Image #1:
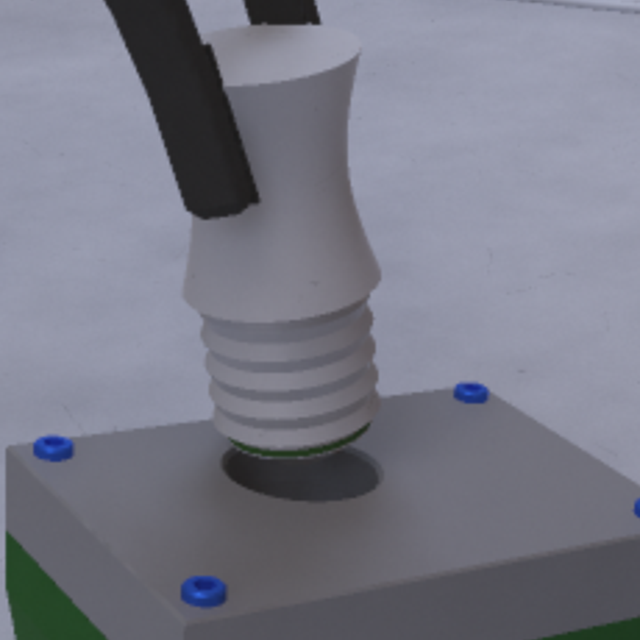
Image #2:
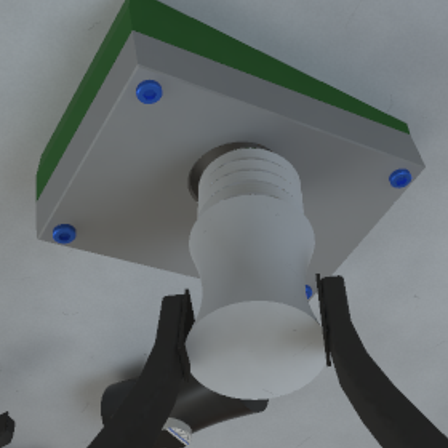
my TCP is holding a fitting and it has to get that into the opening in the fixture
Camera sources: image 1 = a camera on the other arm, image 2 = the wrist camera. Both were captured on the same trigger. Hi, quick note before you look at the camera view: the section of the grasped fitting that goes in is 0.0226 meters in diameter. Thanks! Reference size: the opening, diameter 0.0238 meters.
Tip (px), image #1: x=301, y=451
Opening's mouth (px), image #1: x=302, y=467
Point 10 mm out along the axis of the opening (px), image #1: x=307, y=407
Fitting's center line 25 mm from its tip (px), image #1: x=284, y=302
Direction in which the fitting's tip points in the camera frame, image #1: [0.07, 0.84, 0.54]
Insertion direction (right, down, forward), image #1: [-0.10, 0.88, 0.47]
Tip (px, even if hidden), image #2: x=249, y=172
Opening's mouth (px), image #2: x=235, y=178
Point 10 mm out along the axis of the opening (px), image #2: x=242, y=204
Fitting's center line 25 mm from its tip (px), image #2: x=251, y=235
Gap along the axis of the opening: 1.0 mm
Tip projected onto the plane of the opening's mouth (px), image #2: x=248, y=170
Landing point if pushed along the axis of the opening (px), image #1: x=301, y=457

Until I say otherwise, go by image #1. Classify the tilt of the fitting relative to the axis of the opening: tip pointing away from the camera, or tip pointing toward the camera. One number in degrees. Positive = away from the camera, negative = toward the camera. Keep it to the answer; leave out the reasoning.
5

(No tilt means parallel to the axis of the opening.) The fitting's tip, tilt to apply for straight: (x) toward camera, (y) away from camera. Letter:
x

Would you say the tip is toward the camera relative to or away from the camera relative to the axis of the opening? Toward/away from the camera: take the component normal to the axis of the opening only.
Away

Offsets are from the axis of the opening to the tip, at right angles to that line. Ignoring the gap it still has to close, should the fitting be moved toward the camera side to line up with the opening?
Yes

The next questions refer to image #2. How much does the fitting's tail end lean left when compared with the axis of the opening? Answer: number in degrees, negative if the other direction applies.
8
